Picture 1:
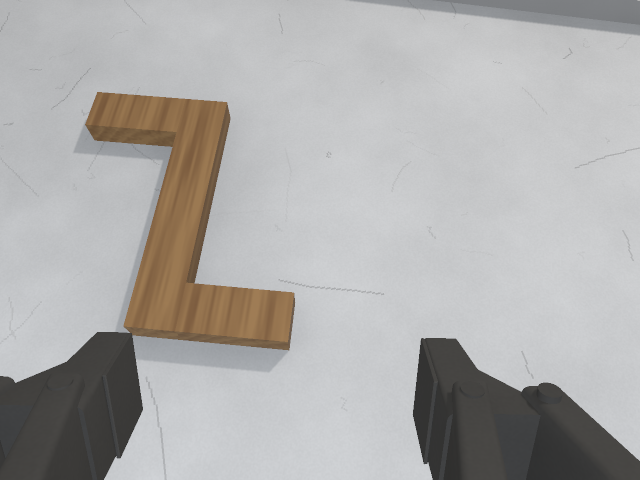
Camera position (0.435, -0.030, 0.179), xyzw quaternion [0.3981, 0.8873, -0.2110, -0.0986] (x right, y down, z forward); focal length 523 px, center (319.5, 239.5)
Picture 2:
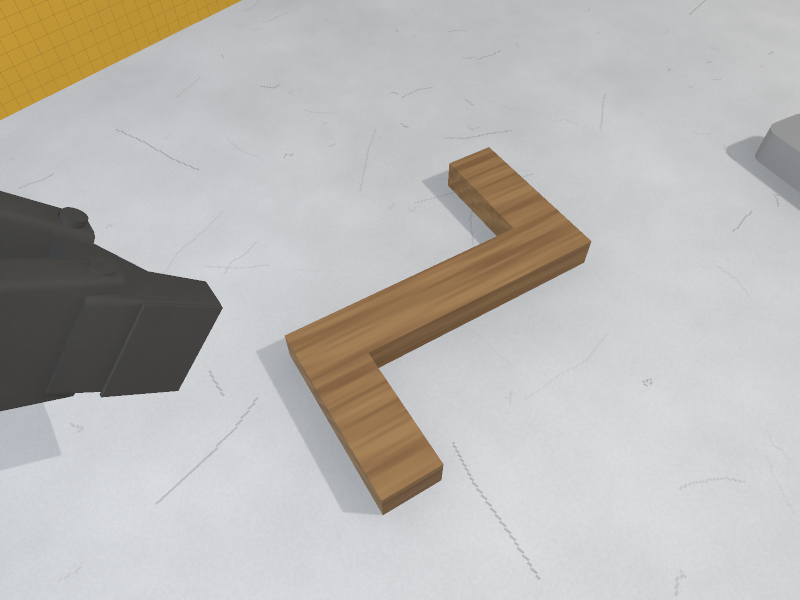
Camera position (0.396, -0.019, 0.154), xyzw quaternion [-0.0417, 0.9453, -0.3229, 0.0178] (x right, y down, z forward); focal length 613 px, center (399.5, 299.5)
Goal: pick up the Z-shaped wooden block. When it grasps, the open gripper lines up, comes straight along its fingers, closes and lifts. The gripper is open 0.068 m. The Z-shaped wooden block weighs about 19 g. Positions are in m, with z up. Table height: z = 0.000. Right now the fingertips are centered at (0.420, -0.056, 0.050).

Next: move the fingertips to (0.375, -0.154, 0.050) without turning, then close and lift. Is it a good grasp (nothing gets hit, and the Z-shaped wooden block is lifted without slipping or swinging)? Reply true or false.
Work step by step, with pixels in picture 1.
Open fingertips: (54, 71) and (260, 74)
Their height above the table: 0.050 m
Way in: clear.
Between the pads: nothing. They close 0.040 m to the side of it.
Answer: false

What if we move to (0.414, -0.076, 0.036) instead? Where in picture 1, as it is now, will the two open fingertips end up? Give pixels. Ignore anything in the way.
(124, 319) and (364, 323)

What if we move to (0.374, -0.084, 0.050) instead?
(200, 188) and (435, 192)

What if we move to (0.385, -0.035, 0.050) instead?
(298, 321) and (564, 326)

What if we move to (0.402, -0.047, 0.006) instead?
(241, 381) and (449, 385)

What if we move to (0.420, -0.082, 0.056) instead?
(63, 295) and (336, 300)

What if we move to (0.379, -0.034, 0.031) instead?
(318, 333) and (551, 337)
